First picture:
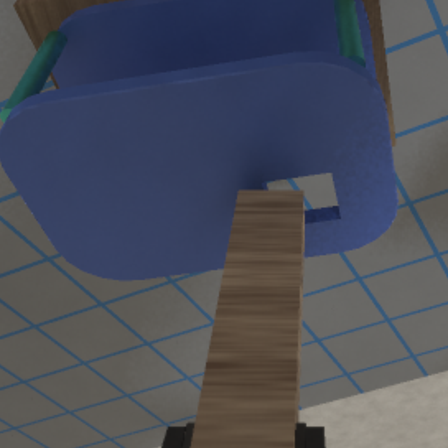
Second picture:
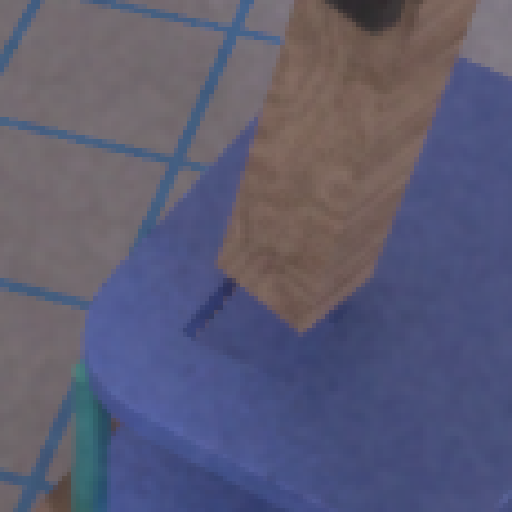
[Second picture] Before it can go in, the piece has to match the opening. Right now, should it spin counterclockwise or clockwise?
counterclockwise
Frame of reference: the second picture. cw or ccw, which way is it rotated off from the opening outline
cw
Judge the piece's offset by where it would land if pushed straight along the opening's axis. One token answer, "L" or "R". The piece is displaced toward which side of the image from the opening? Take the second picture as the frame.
R
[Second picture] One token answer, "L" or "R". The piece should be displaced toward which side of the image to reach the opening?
L
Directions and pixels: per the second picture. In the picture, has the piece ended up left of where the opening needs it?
No
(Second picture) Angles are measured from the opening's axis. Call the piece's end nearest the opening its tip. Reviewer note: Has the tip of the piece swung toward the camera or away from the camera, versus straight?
The tip has swung 3° away from the camera.
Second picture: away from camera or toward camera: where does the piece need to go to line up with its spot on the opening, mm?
toward camera, 6.4 mm
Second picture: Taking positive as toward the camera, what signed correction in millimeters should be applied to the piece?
+6.4 mm
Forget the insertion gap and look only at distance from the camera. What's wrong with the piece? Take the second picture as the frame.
Too far from the camera.
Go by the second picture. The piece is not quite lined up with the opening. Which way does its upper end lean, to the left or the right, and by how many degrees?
To the right, 8°
